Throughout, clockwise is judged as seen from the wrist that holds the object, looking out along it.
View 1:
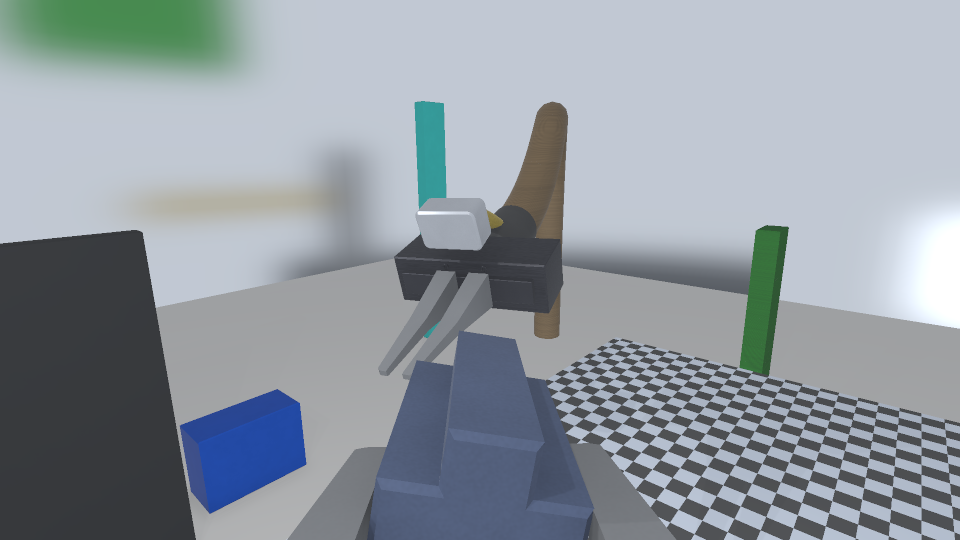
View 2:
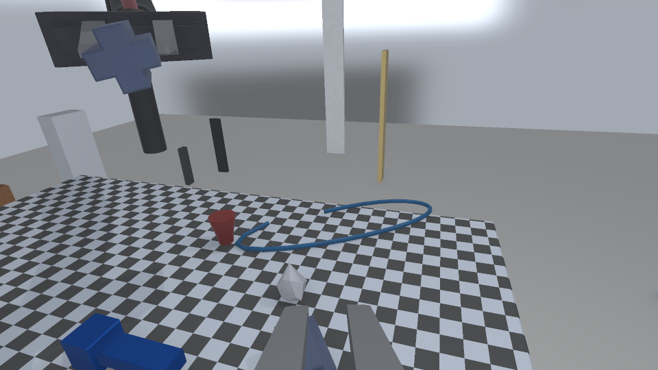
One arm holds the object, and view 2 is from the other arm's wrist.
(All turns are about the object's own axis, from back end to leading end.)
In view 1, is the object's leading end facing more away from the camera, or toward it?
Away

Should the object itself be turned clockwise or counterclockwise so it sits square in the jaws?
Counterclockwise
